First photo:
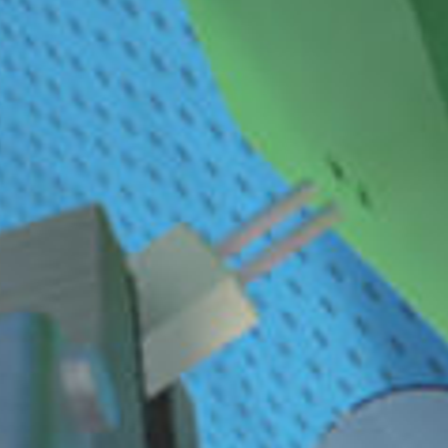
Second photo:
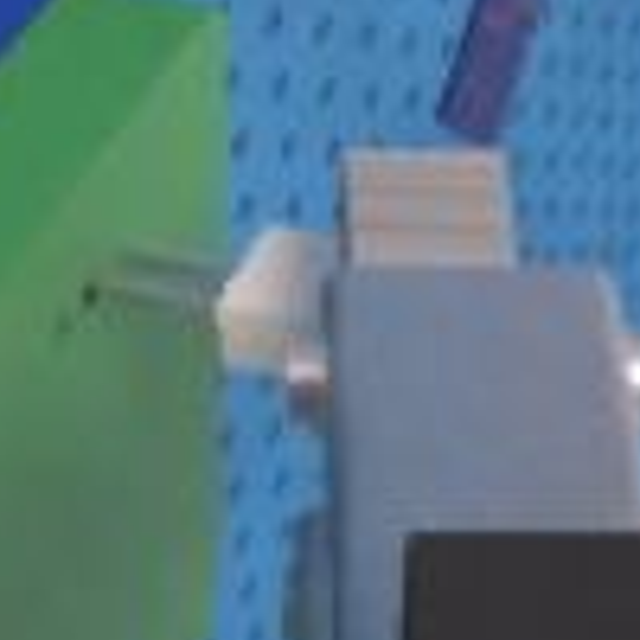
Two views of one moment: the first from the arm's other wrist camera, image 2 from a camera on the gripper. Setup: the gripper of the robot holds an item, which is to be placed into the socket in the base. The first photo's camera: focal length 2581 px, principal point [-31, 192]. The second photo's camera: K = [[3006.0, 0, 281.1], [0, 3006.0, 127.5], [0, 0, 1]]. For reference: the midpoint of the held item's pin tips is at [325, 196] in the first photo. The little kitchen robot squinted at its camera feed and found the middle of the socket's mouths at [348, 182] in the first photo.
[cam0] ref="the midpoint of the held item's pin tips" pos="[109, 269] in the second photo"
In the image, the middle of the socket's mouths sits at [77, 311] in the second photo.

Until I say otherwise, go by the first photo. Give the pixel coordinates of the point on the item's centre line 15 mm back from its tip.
[144, 322]
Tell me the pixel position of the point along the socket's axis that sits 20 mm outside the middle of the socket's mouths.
[92, 335]
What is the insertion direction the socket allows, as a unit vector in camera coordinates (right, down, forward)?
[0.86, -0.50, 0.10]
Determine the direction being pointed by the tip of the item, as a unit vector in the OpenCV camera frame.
[0.82, -0.57, 0.04]
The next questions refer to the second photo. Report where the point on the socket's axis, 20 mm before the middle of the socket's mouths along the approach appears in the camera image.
[390, 397]
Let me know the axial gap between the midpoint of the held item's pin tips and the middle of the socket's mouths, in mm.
1.1 mm
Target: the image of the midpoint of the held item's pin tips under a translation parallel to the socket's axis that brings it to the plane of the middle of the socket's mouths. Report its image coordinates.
[92, 264]
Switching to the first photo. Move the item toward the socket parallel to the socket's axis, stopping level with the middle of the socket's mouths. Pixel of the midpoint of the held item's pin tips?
[339, 187]
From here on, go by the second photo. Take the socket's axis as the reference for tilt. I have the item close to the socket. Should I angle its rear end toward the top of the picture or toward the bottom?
Bottom
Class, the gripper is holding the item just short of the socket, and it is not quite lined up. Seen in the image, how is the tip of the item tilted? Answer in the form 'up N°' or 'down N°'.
down 4°
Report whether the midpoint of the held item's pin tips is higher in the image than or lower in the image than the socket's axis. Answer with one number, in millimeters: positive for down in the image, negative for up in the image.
-3.0
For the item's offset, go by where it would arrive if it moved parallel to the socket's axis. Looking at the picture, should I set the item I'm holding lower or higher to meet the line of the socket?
lower
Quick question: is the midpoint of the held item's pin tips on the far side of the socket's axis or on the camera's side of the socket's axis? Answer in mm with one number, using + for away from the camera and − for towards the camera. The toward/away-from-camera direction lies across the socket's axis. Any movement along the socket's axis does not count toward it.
0.5
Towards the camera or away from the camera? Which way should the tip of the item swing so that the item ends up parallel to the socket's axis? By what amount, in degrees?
Towards, 3°
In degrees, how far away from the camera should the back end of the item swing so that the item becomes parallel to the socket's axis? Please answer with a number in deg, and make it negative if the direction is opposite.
3
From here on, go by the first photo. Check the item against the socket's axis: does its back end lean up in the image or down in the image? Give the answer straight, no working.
Down
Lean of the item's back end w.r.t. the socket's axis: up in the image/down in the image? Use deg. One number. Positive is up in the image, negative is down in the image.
-4
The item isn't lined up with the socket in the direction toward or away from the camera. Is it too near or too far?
Too far
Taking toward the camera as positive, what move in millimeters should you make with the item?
3.0 mm
